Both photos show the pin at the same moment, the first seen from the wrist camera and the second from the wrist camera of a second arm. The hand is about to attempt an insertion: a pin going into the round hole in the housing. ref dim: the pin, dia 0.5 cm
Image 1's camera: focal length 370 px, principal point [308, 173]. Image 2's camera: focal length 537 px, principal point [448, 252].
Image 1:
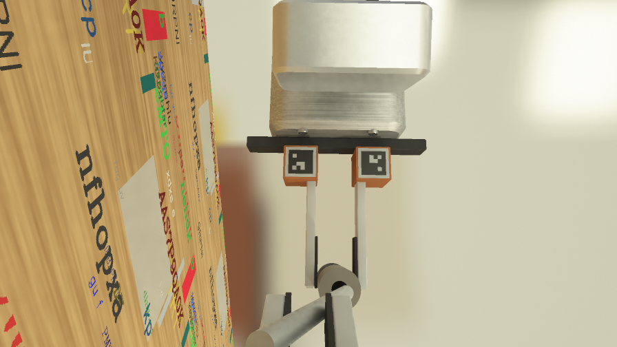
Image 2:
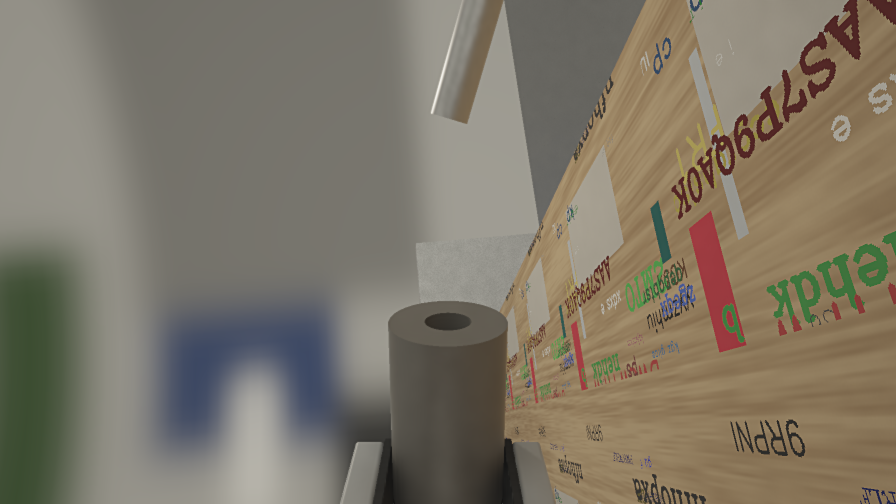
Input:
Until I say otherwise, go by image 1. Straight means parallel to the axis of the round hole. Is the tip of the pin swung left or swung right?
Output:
It's swung right.
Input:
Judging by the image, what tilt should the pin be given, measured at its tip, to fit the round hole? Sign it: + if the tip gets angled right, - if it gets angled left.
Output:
-16°
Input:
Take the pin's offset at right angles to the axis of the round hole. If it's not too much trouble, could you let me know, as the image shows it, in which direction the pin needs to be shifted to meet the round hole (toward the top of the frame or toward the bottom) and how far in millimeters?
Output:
Toward the bottom of the frame, 1.9 mm
